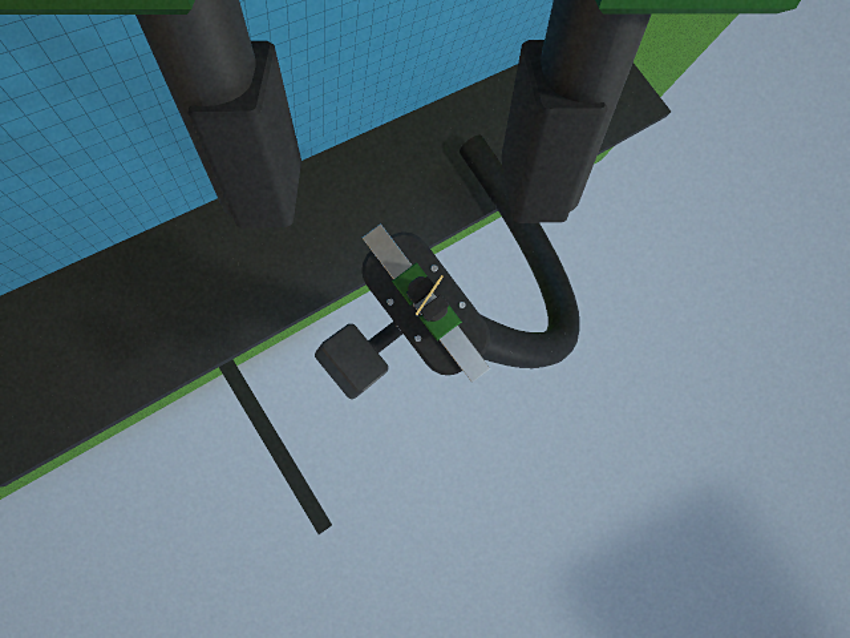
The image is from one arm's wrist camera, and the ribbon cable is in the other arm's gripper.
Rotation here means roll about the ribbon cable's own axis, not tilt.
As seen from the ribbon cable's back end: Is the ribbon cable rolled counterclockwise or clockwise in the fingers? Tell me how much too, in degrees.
Clockwise, 19°
